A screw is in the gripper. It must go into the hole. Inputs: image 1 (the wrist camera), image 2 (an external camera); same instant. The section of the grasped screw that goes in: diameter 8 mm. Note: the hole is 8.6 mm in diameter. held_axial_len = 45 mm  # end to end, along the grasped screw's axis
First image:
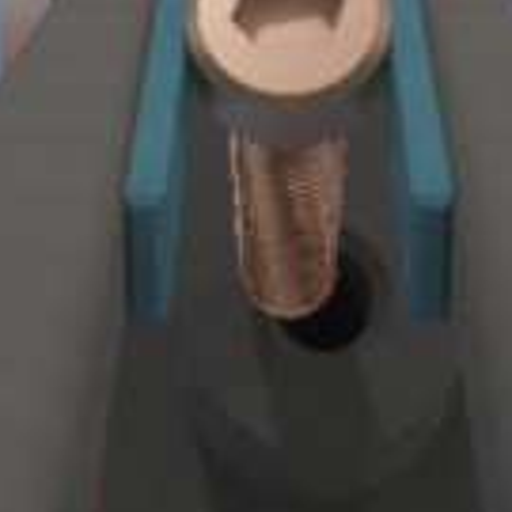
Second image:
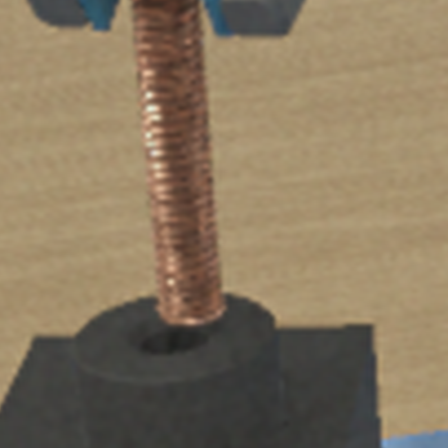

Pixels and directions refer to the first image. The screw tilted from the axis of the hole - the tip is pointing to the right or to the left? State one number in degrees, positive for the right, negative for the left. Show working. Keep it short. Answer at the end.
Tip at (288, 268)
30 mm back along its center line: (288, 113)
If it were straight, that would be at (305, 114)
The difference has a component of 17.2 px to the left
At about 14.8 px/mm, that's 17.2 / 14.8 = 1.2 mm
Its back end leans asin(1.2 / 30) = 2° that way, so its tip points to the right
Final answer: 2

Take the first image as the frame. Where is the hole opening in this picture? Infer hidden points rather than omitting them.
(324, 292)

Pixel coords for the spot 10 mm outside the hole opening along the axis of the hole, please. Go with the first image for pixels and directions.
(331, 250)

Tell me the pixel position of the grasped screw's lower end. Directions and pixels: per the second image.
(191, 312)

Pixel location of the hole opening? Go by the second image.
(172, 333)

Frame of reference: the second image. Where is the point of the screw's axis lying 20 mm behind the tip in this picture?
(177, 146)

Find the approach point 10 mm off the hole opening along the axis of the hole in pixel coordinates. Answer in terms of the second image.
(162, 253)

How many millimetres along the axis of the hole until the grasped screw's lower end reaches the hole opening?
3.2 mm

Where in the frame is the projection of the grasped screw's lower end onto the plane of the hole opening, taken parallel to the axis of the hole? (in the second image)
(194, 337)

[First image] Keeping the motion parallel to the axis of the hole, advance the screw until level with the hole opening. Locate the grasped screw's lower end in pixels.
(286, 282)
